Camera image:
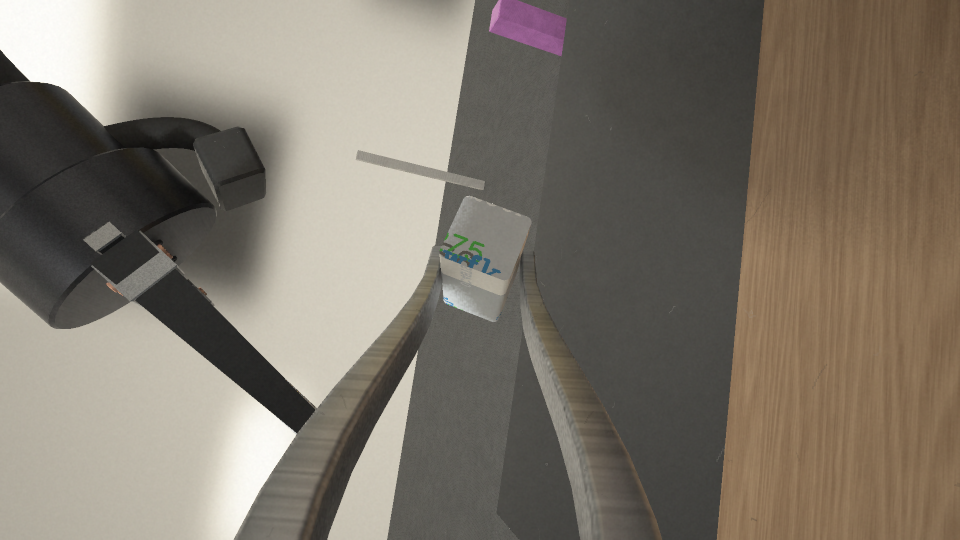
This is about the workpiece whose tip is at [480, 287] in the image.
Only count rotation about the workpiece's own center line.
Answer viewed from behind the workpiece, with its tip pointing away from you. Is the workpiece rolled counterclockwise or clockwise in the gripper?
Clockwise

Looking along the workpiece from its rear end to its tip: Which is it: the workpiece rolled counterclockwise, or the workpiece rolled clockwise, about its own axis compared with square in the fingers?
Clockwise
